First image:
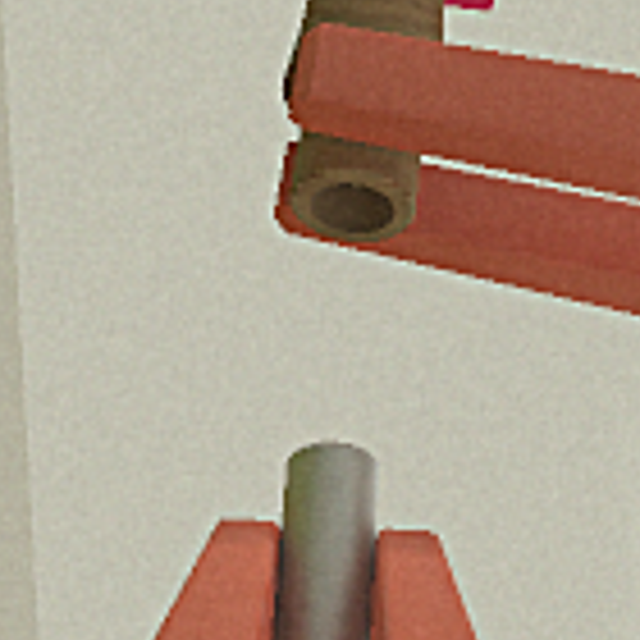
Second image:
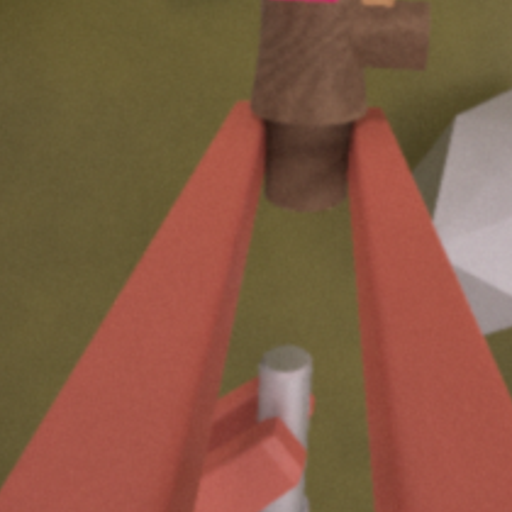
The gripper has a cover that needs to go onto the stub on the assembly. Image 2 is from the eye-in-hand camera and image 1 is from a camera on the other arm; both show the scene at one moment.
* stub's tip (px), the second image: [286, 358]
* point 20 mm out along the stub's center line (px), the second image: [293, 246]
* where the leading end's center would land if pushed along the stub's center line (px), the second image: [295, 359]
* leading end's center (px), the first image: [352, 209]
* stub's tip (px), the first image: [334, 458]
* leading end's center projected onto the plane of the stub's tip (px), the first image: [334, 464]
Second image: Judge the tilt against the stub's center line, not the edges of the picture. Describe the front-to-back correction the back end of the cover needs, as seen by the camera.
Leaning away from the camera
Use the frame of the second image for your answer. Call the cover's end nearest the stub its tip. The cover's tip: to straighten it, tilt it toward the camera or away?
Toward, by 2°.
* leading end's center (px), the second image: [305, 194]
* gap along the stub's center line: 28.9 mm
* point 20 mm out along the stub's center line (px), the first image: [347, 274]
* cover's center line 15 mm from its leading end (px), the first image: [365, 94]
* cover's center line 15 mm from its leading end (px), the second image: [309, 104]
